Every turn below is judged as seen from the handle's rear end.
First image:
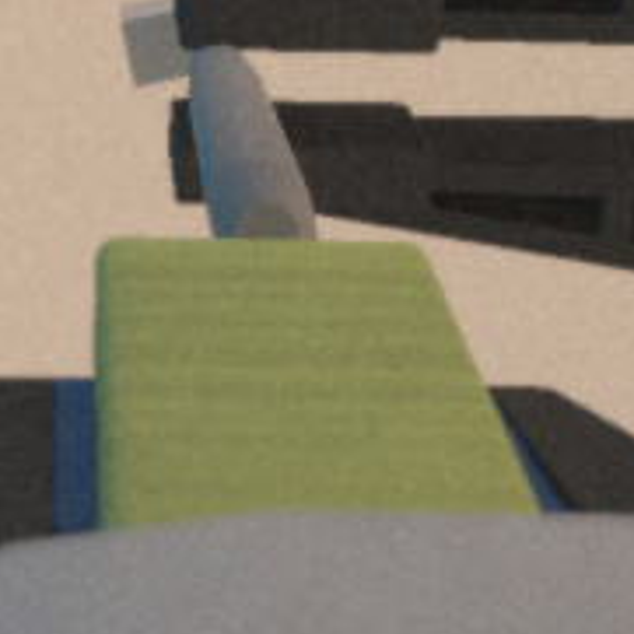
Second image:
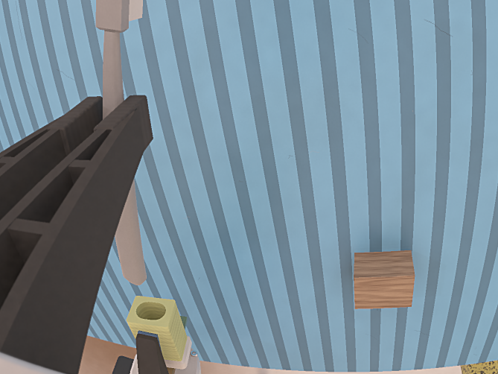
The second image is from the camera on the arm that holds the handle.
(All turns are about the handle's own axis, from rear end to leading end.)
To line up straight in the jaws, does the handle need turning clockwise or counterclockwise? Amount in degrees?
Counterclockwise, 14 degrees

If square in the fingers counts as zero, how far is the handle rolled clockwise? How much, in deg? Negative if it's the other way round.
14
